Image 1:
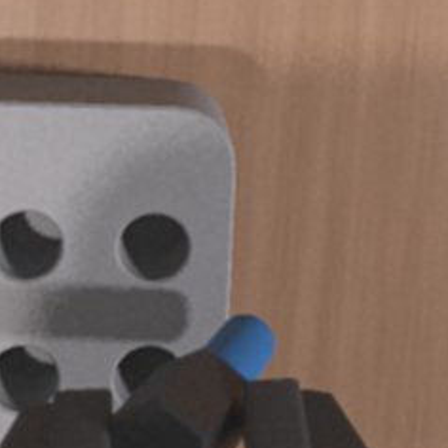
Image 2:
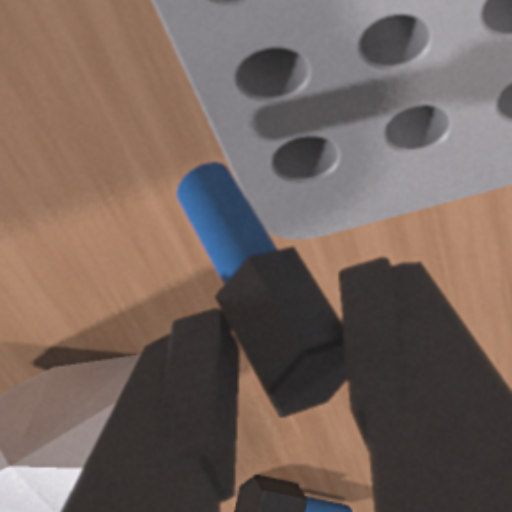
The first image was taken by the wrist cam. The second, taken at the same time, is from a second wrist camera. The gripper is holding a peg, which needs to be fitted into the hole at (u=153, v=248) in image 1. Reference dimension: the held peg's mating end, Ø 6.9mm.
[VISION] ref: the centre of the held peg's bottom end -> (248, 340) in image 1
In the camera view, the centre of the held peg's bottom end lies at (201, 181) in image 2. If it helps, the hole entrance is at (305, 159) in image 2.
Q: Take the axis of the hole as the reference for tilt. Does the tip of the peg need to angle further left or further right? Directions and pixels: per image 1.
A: Further left
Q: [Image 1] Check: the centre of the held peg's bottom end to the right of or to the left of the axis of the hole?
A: right
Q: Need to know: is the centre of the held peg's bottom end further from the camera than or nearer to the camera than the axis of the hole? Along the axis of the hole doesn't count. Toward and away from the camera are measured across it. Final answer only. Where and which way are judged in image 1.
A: further
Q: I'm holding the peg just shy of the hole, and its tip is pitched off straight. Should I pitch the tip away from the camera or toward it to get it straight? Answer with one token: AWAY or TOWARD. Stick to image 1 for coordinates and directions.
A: TOWARD
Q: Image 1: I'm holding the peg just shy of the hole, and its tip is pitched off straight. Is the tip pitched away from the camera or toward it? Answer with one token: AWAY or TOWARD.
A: AWAY
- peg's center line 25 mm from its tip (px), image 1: (175, 433)
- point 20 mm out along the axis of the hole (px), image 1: (151, 308)
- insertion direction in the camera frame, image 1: [-0.11, -0.11, 0.99]
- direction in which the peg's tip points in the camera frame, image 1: [0.25, -0.07, 0.97]
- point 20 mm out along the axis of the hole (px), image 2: (325, 293)
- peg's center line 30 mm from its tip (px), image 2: (316, 379)
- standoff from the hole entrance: 6.6 mm
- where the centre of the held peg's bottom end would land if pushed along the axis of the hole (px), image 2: (200, 140)
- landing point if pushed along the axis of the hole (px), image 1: (244, 319)
